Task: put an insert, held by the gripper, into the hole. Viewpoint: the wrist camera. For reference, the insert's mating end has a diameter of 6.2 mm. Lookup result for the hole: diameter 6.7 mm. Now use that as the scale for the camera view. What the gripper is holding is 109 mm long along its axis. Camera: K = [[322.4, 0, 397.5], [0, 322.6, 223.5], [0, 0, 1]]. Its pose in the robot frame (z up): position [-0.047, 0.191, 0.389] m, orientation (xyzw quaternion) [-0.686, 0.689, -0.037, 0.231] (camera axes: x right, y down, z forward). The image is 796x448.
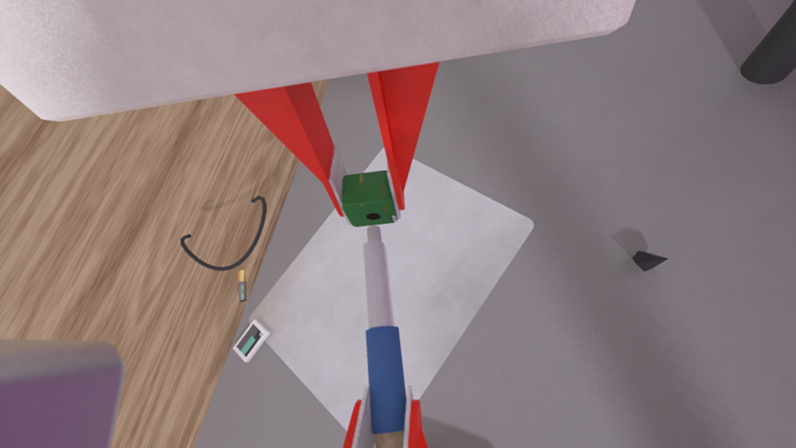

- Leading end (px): (373, 228)
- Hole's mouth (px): (373, 216)
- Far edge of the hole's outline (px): (373, 220)
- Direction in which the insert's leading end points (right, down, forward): [-0.11, -0.88, 0.47]
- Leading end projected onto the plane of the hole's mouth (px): (373, 216)
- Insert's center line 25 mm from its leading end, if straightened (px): (374, 283)

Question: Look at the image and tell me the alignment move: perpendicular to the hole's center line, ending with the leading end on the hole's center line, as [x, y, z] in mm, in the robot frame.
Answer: [0.0, 0.0, -0.2]

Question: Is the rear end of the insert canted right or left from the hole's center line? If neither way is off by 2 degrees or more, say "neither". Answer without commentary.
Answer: Right

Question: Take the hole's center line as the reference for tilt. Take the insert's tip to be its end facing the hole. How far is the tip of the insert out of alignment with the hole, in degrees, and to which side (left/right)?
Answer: 4 degrees, left

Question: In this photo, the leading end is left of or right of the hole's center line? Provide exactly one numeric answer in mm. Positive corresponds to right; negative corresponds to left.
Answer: 0.0

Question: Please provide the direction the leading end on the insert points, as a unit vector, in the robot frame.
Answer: [0.98, 0.18, -0.06]
